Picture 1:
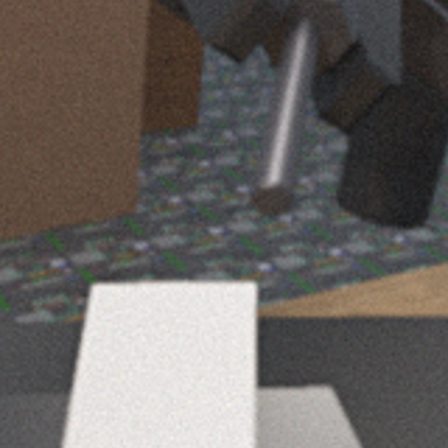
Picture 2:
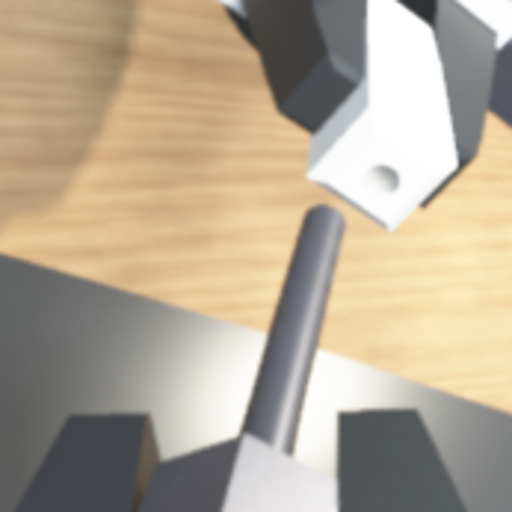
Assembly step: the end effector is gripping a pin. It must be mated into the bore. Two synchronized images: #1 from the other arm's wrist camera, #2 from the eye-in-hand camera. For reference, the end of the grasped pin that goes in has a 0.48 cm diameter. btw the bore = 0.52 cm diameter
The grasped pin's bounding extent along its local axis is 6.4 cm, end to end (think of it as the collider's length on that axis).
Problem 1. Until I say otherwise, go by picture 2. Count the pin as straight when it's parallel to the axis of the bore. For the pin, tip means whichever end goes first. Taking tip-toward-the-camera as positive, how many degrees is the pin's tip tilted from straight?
-4 degrees

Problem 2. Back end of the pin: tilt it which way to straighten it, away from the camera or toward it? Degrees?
Away from the camera, 4°

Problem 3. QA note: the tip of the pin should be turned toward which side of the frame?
Left

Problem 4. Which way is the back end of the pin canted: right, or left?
It's canted left.

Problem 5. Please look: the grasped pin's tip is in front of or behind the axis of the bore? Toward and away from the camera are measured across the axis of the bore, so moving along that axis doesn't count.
in front

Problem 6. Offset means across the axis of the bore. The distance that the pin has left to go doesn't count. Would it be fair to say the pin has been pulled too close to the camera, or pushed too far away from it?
pulled
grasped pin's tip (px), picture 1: (270,201)
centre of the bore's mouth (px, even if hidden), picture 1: (178,324)
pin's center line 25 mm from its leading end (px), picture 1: (292,90)
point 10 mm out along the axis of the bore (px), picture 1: (185,254)
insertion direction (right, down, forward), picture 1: [0.03, 0.77, -0.64]
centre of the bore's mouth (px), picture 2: (381,180)
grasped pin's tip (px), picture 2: (324,221)
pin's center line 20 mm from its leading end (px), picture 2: (296,328)
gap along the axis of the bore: 18 mm
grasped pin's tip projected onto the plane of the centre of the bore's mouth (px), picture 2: (329,141)
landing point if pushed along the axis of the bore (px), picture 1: (271,320)
